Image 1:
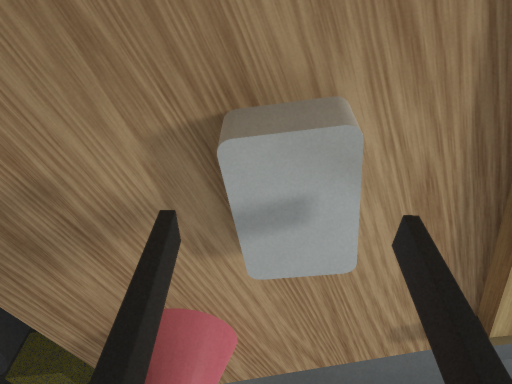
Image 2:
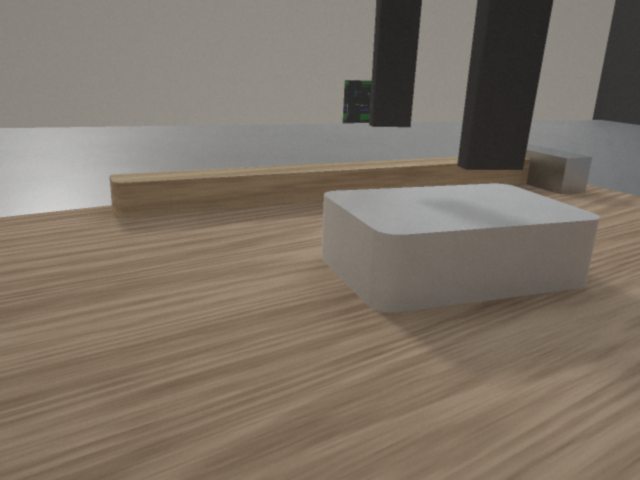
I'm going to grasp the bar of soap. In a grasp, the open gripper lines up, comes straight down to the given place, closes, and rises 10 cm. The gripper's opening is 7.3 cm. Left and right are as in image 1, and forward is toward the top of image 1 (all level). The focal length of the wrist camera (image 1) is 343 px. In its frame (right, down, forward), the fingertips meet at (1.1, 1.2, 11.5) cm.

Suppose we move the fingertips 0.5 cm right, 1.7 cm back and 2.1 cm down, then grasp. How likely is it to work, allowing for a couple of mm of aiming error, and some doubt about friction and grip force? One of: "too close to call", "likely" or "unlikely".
too close to call
